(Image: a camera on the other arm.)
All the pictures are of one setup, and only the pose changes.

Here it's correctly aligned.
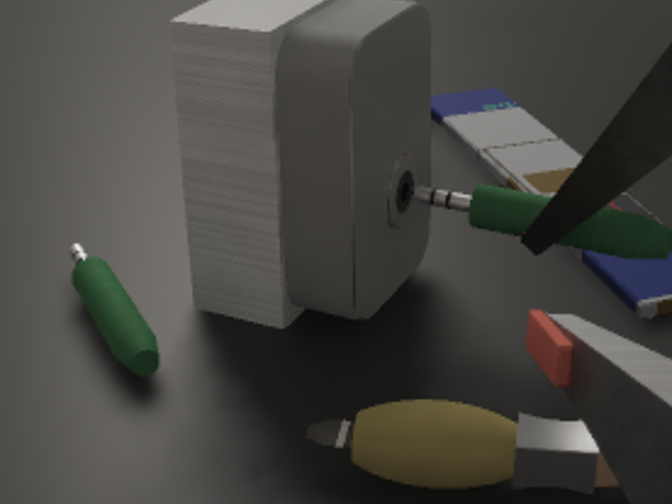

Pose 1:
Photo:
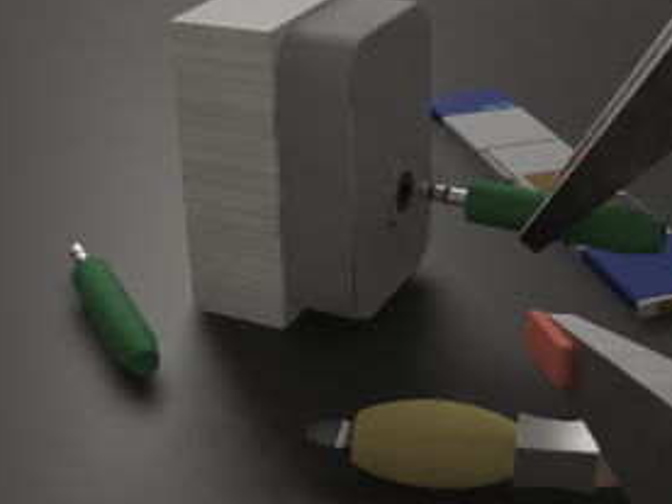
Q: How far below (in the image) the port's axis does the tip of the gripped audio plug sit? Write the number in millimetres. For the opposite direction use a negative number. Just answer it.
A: -1.0
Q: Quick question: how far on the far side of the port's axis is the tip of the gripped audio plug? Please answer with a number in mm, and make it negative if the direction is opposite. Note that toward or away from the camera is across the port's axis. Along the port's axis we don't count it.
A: 1.7
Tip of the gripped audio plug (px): [414, 188]
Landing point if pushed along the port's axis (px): [408, 187]
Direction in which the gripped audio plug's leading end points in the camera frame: [-0.81, -0.22, 0.54]

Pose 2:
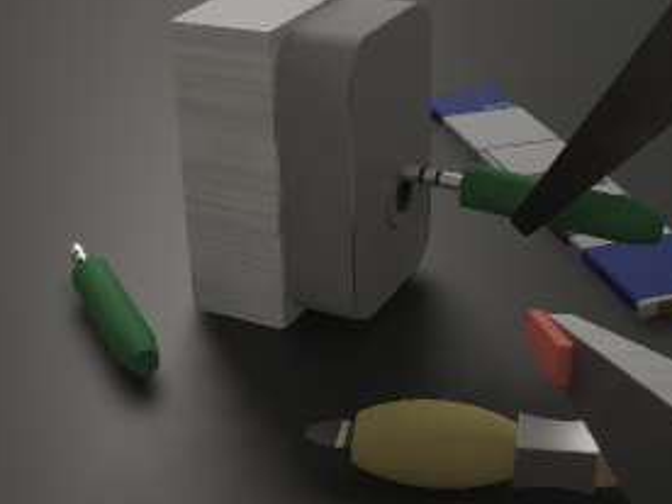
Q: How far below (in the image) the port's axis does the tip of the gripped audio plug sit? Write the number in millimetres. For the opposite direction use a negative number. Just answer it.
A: -4.3
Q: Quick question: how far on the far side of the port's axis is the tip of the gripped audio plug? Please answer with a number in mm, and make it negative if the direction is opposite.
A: -4.0
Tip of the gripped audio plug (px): [402, 170]
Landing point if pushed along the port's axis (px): [401, 170]
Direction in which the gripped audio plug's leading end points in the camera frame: [-0.89, -0.24, 0.40]
